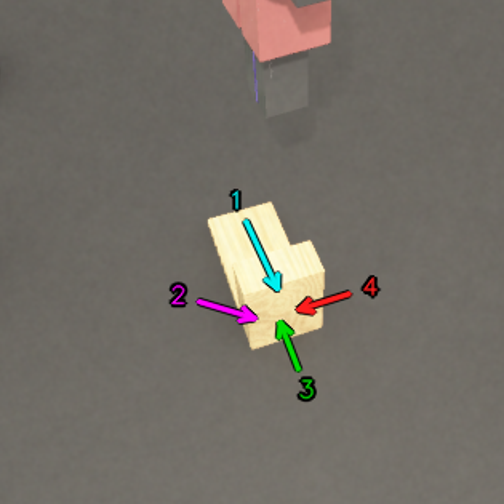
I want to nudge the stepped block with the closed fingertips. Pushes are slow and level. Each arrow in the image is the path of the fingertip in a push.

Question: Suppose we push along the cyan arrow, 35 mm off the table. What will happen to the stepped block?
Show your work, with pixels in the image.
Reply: The push goes from [246, 221] to [277, 288].
In the image, it goes mostly down.
The center of mass is at [270, 281]. Projected to the push's height, it's at [269, 268].
The push's line passes through the center of mass.
Pushing down, through the center of mass, slides it with almost no turn.
Answer: It slides along with almost no turn.
